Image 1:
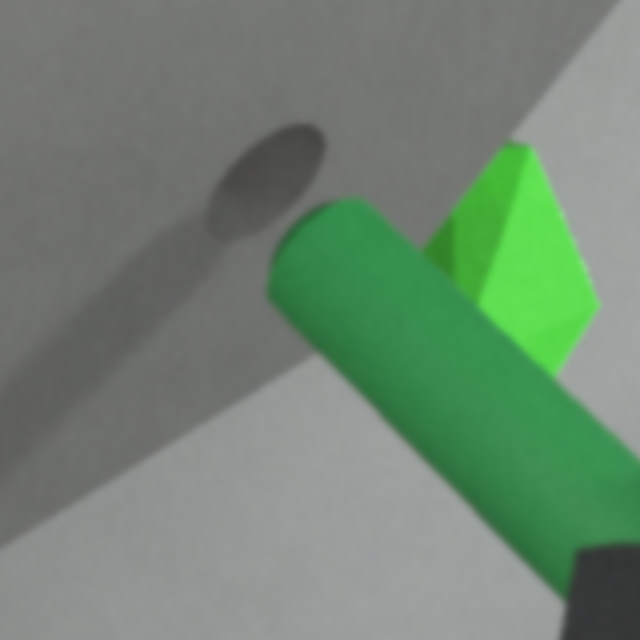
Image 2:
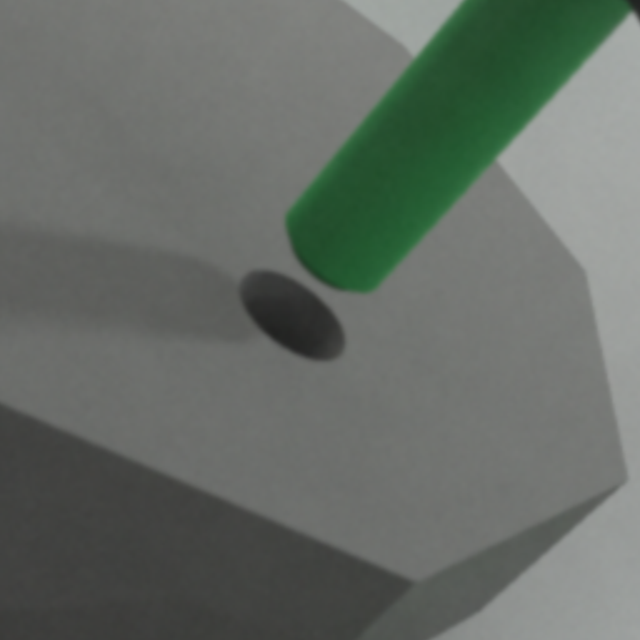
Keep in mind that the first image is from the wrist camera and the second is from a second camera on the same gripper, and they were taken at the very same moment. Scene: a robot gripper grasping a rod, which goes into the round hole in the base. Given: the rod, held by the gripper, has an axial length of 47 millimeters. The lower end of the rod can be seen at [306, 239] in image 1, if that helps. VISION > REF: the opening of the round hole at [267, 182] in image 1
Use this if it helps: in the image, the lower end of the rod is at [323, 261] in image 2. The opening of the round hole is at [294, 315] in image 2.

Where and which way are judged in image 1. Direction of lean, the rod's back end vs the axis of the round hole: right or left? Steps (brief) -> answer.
Tip at [306, 239]
20 mm back along its center line: [527, 455]
If it were straight, that would be at [517, 462]
The difference has a component of 12.1 px right
At about 18.84 px/mm, that's 12.1 / 18.84 = 0.6 mm
Its back end leans asin(0.6 / 20) = 2° that way, so its tip points left
So: right
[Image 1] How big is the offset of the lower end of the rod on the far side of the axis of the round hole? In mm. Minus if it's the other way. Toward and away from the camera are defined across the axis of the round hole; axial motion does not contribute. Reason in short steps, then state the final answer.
Image 1: tip at [306, 239], round hole at [267, 182]
Image 2: tip at [323, 261], round hole at [294, 315]
Let g be the gap along the axis, d the offset away from image 1's camera, and s the offset to the right in image 1
s ≈ -0.6 mm
In image 1 it looks 4.3 mm out along the axis: 0.86 g + 0.52 d = 4.3
In image 2 it looks 4.4 mm out along the axis: 0.85 g - 0.34 d + 0.4 s = 4.4
Solving: g = 5.3 mm, d = -0.5 mm
So: -0.5
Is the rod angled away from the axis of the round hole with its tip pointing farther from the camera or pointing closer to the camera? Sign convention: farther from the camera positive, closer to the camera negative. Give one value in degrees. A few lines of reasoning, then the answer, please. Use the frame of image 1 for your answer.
If it were straight, the rod would be seen about 61° from end-on
It's seen about 62° from end-on
Its back end leans 62 - 61 = 1° farther from the camera, so its tip points closer to the camera
So: -1
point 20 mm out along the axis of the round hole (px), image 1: [467, 393]
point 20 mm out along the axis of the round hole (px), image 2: [451, 120]
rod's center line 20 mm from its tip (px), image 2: [499, 60]
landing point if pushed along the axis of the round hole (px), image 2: [284, 309]
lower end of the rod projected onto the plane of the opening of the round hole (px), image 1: [256, 186]
